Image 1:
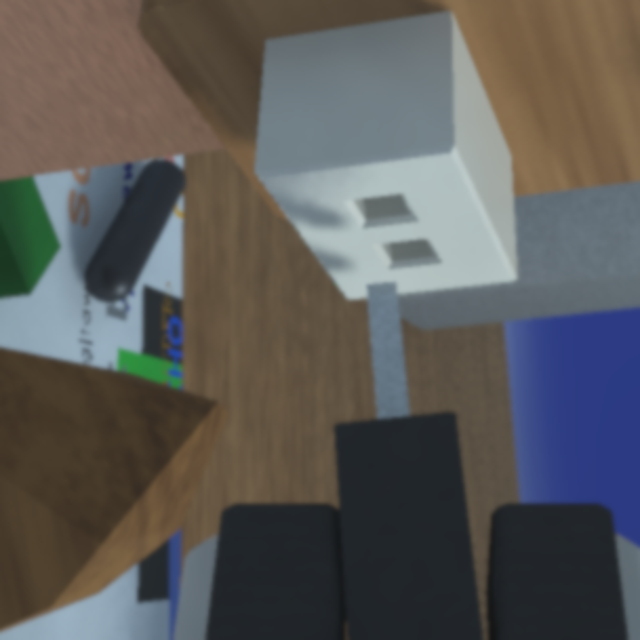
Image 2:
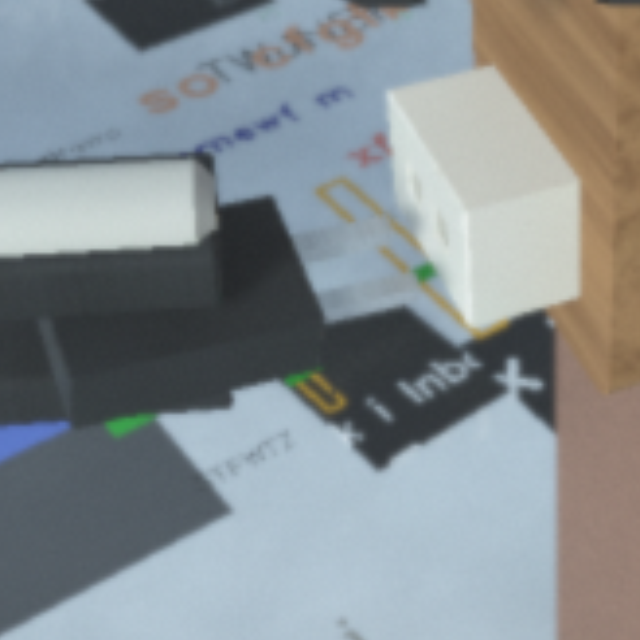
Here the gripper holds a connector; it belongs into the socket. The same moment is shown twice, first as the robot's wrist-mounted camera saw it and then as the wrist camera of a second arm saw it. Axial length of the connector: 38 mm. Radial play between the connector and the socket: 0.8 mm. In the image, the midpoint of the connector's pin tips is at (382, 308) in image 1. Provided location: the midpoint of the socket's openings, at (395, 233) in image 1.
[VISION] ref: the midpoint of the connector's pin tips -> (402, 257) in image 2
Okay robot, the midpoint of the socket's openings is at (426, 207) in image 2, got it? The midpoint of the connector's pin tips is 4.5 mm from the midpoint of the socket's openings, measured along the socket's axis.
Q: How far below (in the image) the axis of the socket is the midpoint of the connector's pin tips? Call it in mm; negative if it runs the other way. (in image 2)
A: 5
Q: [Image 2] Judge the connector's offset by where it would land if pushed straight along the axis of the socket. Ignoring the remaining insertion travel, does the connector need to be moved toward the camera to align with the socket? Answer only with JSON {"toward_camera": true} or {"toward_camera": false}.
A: {"toward_camera": false}
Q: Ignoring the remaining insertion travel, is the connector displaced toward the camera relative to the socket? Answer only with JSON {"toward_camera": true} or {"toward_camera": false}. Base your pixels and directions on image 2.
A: {"toward_camera": true}
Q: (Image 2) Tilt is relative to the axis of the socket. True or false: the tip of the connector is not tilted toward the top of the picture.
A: True
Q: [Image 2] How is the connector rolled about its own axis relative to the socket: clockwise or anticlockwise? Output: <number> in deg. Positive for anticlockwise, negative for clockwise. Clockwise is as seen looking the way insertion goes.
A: -14.9
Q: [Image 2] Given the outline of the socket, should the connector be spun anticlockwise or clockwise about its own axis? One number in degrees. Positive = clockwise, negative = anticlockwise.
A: -14.9
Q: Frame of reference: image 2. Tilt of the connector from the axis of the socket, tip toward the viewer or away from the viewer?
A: Away
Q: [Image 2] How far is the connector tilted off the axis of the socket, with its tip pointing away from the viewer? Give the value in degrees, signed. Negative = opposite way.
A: 5.4
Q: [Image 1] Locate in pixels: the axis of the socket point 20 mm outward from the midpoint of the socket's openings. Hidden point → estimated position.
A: (392, 478)
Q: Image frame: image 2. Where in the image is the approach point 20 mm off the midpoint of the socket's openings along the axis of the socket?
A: (249, 255)
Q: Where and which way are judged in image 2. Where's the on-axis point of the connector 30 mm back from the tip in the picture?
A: (126, 319)
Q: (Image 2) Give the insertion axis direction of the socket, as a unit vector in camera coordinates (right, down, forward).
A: [0.92, -0.26, 0.29]
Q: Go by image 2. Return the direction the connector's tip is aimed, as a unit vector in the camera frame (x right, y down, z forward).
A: [0.90, -0.21, 0.37]
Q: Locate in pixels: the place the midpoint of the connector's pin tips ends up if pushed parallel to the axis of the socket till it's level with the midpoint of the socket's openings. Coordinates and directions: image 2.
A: (441, 246)
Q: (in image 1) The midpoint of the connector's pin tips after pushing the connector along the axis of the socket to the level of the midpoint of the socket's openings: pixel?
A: (383, 258)
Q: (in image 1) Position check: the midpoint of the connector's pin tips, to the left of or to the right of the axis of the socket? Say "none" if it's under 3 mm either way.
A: none
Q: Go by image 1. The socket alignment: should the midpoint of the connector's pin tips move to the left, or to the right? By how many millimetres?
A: Right, 1 mm
